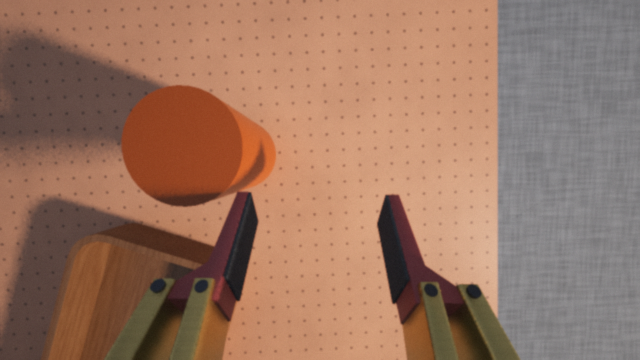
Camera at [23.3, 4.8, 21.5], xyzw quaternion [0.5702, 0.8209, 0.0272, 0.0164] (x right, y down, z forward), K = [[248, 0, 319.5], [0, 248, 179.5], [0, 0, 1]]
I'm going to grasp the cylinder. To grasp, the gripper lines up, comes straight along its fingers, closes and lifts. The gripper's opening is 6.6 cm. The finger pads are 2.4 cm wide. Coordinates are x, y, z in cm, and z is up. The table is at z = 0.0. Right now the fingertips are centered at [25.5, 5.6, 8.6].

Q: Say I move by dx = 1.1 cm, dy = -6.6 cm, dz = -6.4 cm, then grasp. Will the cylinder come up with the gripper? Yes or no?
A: Yes

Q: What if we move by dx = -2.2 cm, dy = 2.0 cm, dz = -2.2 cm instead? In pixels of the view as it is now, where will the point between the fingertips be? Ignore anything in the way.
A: [361, 179]

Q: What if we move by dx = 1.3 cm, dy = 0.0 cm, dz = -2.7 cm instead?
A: [311, 219]
